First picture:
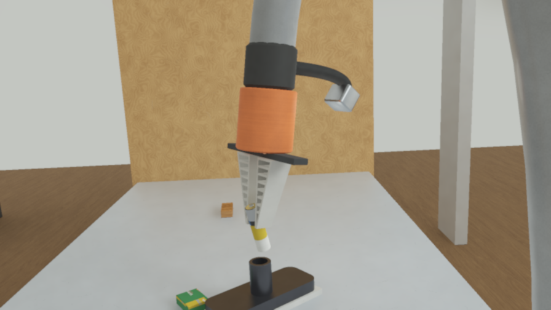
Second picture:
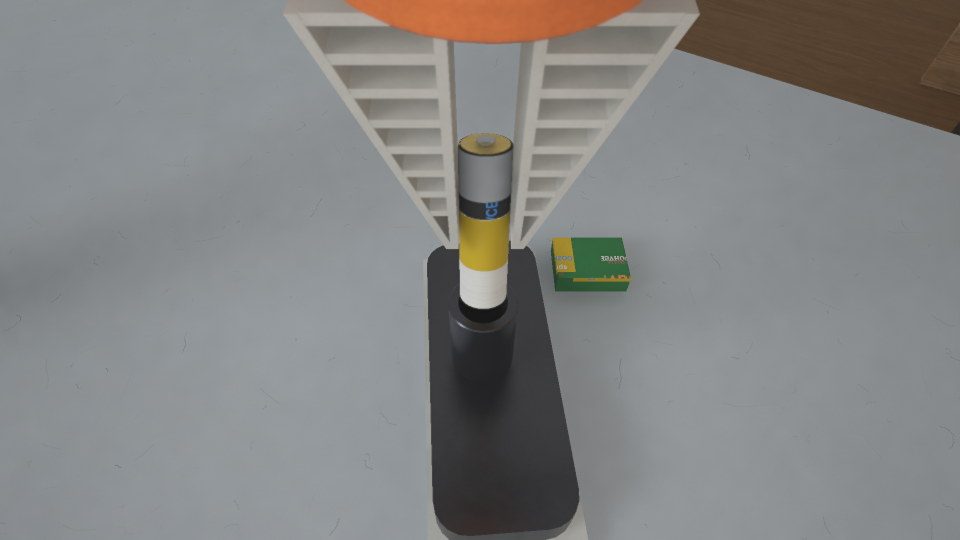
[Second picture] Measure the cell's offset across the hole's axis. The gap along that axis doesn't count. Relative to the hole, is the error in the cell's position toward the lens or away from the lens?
Toward the lens
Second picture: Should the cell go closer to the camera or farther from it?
Farther
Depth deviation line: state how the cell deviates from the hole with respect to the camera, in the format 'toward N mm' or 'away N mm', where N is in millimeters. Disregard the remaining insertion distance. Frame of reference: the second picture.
toward 6.0 mm
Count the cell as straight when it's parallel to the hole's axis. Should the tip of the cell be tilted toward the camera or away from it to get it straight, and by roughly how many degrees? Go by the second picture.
Away from the camera, 13.9°
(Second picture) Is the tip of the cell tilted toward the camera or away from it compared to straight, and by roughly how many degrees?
Toward the camera, 13.9°
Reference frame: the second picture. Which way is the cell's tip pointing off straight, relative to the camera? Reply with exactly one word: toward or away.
toward
